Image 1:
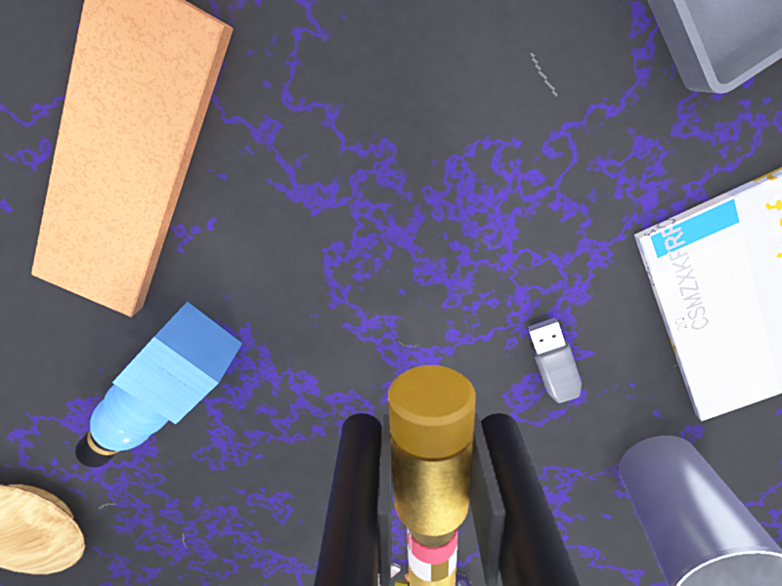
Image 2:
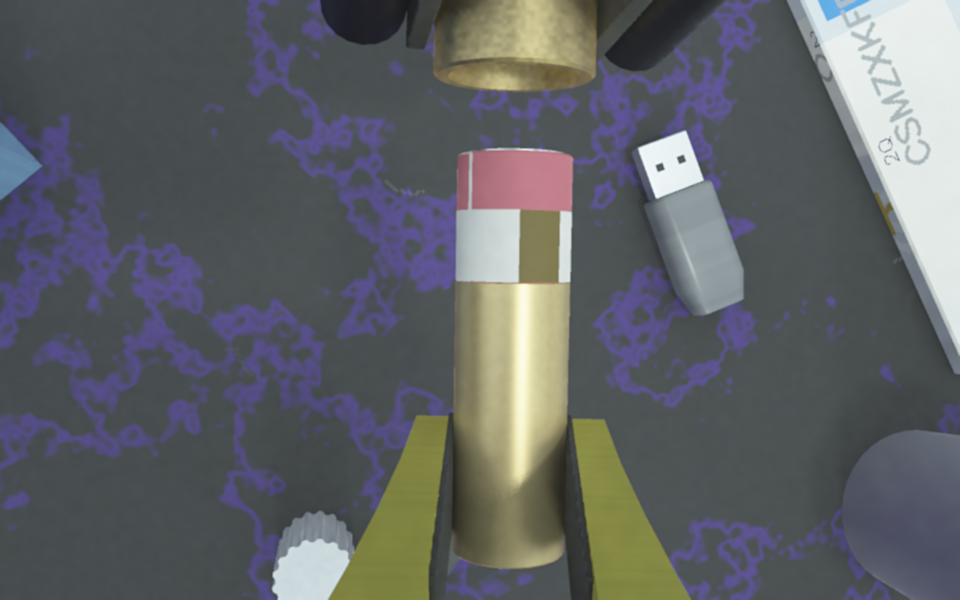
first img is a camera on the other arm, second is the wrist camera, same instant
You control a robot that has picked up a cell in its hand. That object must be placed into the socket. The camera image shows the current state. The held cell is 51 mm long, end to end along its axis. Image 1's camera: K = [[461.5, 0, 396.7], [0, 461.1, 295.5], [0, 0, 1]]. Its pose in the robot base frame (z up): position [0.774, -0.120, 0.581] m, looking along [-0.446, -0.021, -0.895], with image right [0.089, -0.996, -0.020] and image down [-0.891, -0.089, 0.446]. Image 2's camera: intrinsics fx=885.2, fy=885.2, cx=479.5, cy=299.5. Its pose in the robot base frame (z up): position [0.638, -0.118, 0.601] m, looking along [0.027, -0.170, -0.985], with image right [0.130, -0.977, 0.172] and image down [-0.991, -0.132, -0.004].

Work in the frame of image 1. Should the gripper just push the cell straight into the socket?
Yes. It's lined up and straight, so guide it straight in.
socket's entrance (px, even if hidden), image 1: [431, 501]
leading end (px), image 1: [432, 524]
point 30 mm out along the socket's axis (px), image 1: [431, 564]
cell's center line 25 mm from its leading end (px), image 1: [432, 574]
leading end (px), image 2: [515, 154]
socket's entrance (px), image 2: [514, 77]
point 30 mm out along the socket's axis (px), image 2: [508, 319]
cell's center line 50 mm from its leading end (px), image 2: [507, 550]
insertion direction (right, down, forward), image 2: [0.02, -1.00, -0.06]
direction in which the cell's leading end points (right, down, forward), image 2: [0.02, -1.00, -0.06]
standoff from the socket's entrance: 9 mm
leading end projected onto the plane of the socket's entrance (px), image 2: [516, 77]
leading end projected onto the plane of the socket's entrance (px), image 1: [432, 503]
